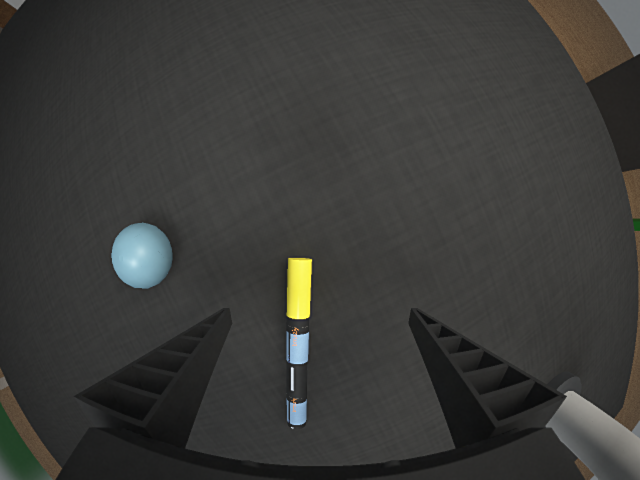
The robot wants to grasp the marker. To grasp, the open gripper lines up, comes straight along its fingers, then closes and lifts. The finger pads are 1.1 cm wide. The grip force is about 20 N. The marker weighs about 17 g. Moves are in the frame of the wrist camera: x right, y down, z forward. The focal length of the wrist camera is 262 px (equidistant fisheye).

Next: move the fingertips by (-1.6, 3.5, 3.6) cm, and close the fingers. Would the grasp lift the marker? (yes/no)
yes

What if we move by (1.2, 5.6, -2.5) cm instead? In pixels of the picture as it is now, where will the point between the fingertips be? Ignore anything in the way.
(341, 425)

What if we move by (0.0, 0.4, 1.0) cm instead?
(320, 319)

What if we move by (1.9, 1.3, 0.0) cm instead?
(353, 339)

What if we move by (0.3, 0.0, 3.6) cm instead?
(324, 303)

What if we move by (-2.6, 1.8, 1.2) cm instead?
(278, 338)

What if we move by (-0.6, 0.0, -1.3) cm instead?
(309, 326)

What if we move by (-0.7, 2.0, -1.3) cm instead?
(307, 361)

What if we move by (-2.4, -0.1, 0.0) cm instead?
(277, 316)
